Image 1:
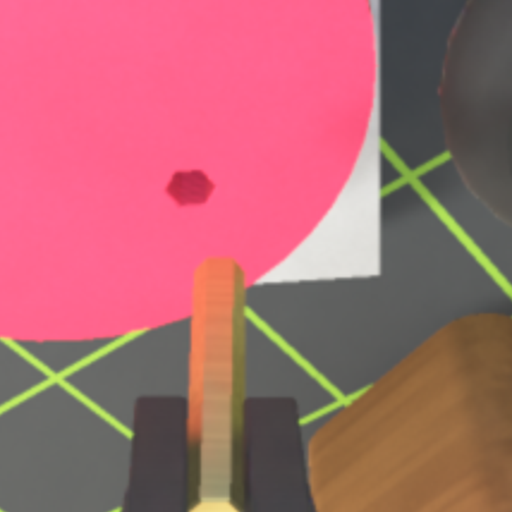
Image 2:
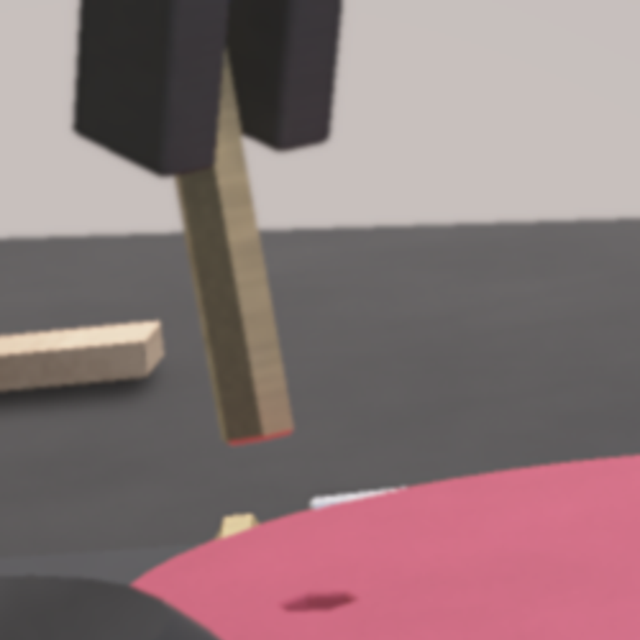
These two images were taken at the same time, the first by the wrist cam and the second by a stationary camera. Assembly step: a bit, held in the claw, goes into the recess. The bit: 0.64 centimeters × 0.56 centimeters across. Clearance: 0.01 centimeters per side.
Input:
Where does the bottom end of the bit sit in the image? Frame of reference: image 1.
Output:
(219, 269)

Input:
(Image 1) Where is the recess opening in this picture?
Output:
(190, 189)

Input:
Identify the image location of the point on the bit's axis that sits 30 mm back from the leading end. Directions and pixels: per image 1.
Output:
(215, 479)

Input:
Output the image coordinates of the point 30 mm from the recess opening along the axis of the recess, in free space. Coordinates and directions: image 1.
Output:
(187, 356)

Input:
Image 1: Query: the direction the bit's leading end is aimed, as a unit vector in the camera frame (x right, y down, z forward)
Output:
[0.04, -0.81, 0.59]

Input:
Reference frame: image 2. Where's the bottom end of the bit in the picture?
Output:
(258, 439)

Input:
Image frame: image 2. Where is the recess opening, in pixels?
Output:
(317, 601)

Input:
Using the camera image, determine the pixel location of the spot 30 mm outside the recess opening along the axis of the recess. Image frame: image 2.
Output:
(279, 242)

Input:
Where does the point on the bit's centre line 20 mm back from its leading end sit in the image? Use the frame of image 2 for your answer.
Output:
(214, 194)

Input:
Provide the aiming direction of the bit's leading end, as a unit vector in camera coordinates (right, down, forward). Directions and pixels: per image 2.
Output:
[0.18, 0.96, 0.20]

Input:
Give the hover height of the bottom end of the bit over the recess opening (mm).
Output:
14.5 mm

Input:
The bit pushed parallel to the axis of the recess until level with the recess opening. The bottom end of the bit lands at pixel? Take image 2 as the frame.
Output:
(277, 610)

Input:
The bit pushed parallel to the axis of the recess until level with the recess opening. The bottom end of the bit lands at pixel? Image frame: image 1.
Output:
(219, 194)

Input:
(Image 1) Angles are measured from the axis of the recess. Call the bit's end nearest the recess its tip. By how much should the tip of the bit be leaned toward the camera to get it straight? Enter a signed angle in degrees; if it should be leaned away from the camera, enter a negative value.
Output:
-8°

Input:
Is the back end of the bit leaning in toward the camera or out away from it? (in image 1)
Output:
away

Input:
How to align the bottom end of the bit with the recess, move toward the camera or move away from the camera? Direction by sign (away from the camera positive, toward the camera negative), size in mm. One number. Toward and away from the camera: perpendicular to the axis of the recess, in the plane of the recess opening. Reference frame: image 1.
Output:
-0.8

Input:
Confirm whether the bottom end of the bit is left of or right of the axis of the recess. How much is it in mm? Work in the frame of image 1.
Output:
right, 3.7 mm

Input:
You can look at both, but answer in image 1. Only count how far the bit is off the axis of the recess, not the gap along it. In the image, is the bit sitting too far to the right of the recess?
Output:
Yes

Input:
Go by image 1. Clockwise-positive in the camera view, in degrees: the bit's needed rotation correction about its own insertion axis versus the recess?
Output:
-6°

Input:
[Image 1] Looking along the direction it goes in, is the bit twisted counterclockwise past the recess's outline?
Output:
No.

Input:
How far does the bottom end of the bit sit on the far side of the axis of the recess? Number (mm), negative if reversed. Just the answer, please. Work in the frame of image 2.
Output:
-1.7

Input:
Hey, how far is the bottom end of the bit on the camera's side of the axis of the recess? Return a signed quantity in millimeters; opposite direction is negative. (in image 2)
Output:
1.7
